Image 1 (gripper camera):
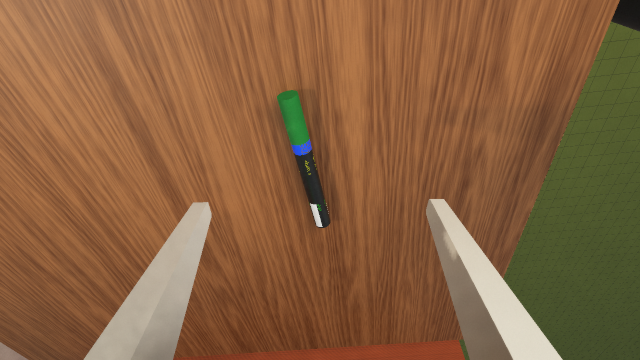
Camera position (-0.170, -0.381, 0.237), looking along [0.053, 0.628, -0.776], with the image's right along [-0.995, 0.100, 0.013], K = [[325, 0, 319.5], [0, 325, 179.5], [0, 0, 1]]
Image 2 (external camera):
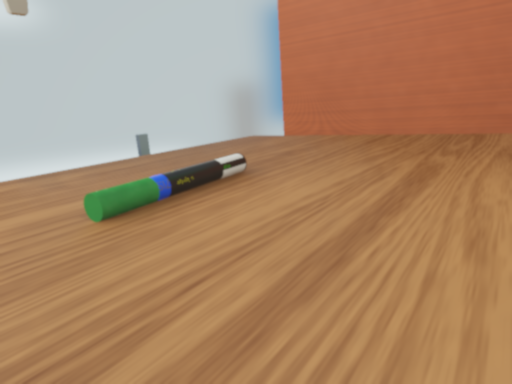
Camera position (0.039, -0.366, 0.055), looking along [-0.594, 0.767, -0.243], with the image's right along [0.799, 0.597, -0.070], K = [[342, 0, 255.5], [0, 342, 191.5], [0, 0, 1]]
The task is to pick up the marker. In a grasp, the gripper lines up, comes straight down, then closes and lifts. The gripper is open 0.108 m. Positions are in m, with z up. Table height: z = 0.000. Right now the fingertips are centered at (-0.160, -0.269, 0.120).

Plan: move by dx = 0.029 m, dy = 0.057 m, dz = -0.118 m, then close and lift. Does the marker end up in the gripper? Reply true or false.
true
